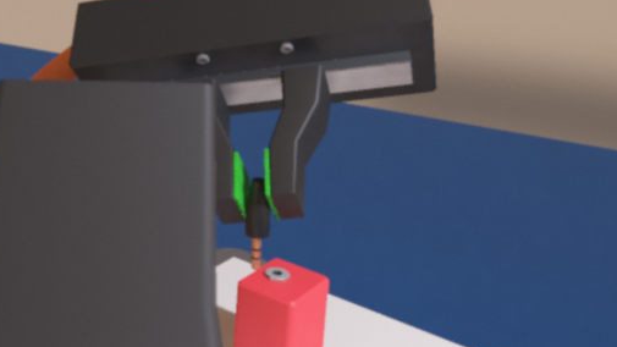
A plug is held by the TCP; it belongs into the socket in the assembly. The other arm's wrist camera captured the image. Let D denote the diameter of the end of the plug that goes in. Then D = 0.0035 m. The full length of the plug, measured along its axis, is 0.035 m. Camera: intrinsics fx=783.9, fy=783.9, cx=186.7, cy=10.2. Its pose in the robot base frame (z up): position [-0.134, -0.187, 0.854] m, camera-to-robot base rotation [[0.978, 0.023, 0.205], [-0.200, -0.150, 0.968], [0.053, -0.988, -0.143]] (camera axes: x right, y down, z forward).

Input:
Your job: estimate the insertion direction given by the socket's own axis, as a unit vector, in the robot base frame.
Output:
[0.00, 0.00, -1.00]
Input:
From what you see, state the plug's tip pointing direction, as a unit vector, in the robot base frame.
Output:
[0.02, 0.00, -1.00]
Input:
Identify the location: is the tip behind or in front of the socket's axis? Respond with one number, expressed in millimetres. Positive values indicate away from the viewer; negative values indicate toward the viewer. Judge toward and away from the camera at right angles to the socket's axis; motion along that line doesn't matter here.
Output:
-3.8
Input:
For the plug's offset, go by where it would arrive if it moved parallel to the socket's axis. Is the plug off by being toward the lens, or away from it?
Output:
Toward the lens, 3.8 mm.
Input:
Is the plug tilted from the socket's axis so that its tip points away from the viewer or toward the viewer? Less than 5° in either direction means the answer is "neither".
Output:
neither
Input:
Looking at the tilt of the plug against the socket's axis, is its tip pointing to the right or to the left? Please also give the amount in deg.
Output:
1.2° right
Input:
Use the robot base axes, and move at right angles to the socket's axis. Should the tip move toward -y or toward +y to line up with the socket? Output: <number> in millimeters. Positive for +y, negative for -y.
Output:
0.9
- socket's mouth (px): x=277, y=273
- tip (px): x=255, y=268
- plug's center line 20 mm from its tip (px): x=257, y=218
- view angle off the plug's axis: 63.7°
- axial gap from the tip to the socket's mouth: 2.7 mm
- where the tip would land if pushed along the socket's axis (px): x=254, y=275
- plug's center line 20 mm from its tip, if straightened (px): x=258, y=218
